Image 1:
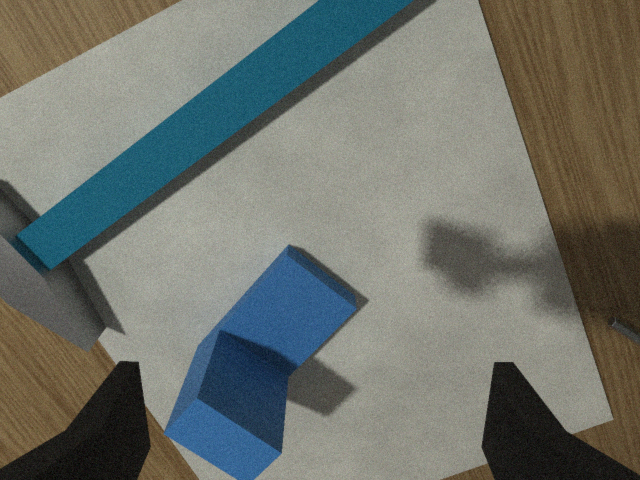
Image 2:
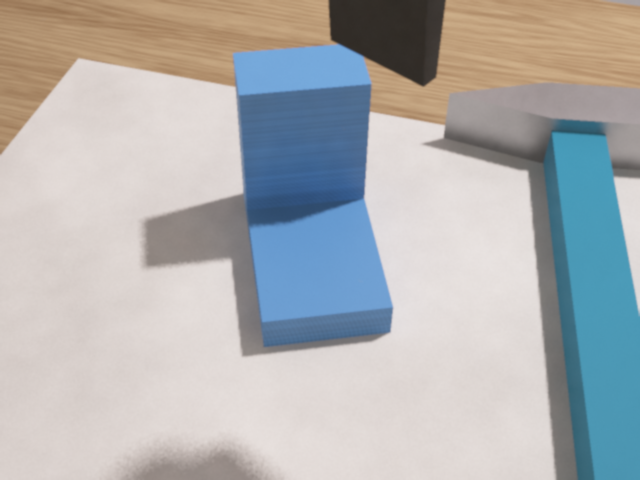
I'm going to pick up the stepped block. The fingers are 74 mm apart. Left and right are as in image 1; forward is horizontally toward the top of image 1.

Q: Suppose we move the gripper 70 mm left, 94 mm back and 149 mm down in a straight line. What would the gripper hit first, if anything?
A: The stepped block
